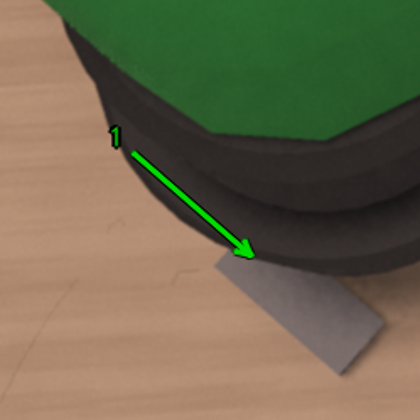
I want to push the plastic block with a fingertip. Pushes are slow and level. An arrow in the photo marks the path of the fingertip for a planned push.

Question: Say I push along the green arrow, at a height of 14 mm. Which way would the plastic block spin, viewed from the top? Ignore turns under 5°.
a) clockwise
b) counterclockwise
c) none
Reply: c
